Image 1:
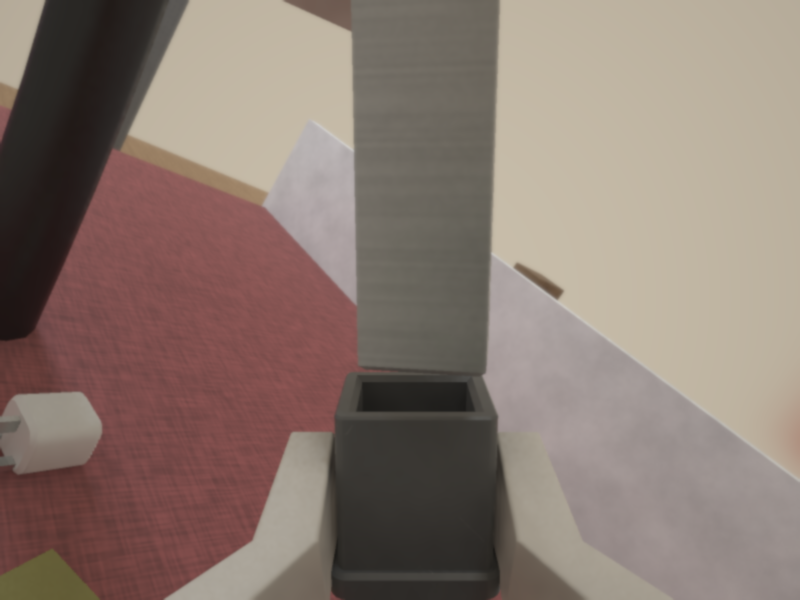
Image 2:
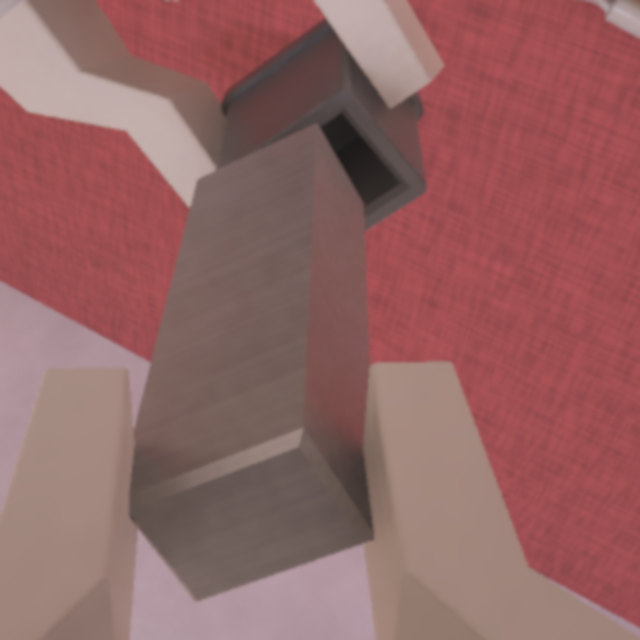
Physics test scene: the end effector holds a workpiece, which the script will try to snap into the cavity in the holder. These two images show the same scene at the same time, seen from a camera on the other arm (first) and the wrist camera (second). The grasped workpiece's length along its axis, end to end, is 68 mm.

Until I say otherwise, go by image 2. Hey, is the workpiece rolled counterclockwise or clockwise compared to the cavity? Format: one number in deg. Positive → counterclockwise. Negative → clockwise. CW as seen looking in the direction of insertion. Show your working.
Across its tip, its midline runs from [228, 212] to [334, 163]
Matched to the cavity, that would run from [234, 219] to [329, 155]
So it's rolled about 10° clockwise
So: -10
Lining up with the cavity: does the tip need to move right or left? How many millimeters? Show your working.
Tip at [280, 188], cavity at [318, 186]
Gap along the axis ≈ 8.6 mm
Pushed straight in, it lands at [283, 162]
Its miss has a component of 37.2 px left
Scale that way ≈ 6.27 px/mm
Offset = 37.2 / 6.27 = 5.9 mm
So: 5.9 mm right
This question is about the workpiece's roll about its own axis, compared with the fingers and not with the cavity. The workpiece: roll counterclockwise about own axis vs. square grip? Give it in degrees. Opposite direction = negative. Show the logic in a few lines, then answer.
Across its tip, its midline runs from [228, 212] to [334, 163]
Square in the fingers, that would run from [220, 186] to [341, 190]
So it's rolled about 29° counterclockwise
So: 29
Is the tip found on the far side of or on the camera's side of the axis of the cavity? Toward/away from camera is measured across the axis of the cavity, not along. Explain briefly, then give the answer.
Image 2: tip at [280, 188], cavity at [318, 186]
Image 1: tip at [427, 360], cavity at [415, 391]
Let g be the gap along the axis, d the offset away from image 2's camera, and s the offset to the right in image 2
s ≈ -5.9 mm
In image 2 it looks 0.5 mm out along the axis: 0.48 g + 0.88 d + 0.03 s = 0.5
In image 1 it looks 5.4 mm out along the axis: 0.93 g + 0.29 d + 0.24 s = 5.4
Solving: g = 8.5 mm, d = -3.9 mm
So: Camera's side
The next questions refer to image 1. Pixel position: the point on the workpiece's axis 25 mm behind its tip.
[428, 212]
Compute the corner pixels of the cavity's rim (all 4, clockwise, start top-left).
[362, 376], [466, 376], [476, 409], [355, 409]
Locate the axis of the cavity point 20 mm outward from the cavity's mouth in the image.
[415, 286]
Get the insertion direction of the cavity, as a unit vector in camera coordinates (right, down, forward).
[0.00, 0.98, 0.21]
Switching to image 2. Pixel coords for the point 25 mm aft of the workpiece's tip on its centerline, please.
[271, 279]
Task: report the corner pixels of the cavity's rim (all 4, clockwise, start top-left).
[237, 186], [341, 115], [401, 186], [297, 253]
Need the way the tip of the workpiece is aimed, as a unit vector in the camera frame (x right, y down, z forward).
[0.07, -0.43, 0.90]
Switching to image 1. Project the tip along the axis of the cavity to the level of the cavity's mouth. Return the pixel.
[426, 406]
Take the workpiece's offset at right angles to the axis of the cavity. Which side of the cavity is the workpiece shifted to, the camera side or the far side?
The camera side, 6.8 mm.
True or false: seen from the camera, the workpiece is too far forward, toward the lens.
True
